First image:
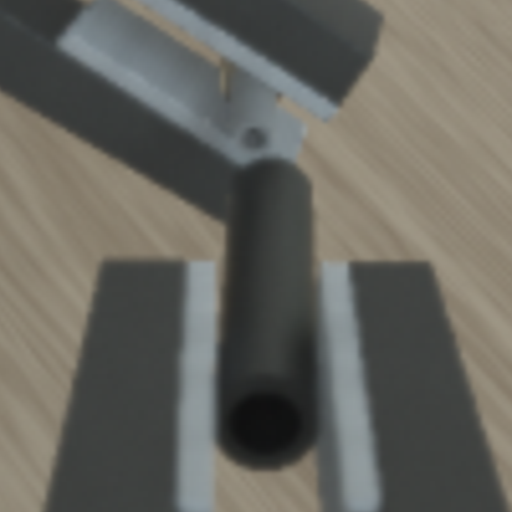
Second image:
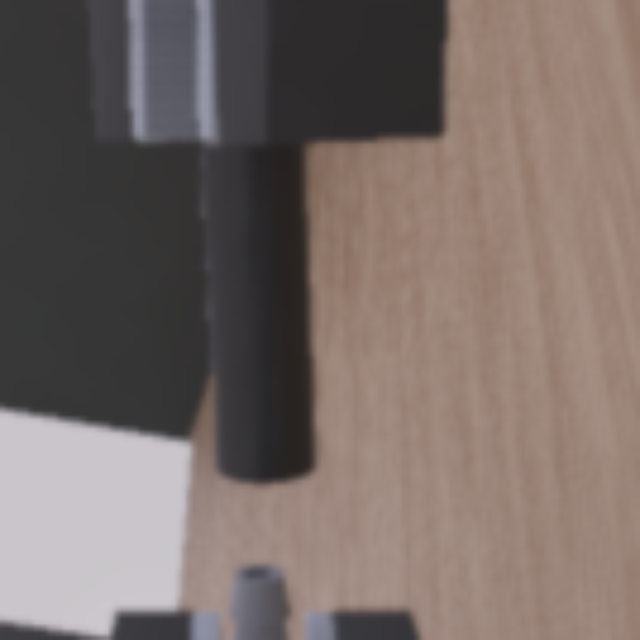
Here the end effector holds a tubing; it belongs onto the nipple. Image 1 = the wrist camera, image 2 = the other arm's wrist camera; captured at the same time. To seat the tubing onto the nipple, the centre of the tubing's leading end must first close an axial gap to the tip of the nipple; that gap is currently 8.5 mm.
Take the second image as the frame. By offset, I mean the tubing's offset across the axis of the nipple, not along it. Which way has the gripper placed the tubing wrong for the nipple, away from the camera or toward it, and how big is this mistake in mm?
Away from the camera, 2.9 mm.
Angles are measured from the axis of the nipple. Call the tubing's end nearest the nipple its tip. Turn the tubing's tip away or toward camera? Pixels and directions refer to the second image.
toward
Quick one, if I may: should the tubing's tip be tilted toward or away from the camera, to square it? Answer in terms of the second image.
Toward
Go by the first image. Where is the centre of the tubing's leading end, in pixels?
[271, 194]
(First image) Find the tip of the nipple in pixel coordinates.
[253, 139]
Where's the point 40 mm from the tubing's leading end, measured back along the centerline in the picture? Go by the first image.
[265, 405]
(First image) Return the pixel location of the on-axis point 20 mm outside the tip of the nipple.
[252, 225]
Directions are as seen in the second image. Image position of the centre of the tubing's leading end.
[266, 469]
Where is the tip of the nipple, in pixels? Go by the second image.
[259, 572]
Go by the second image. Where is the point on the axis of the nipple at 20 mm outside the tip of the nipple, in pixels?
[252, 351]
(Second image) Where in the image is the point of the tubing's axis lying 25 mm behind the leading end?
[255, 192]
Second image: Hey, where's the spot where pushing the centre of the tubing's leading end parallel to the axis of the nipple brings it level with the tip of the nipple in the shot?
[269, 561]
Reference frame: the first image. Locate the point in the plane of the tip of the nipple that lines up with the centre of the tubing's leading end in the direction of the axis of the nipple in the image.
[270, 158]
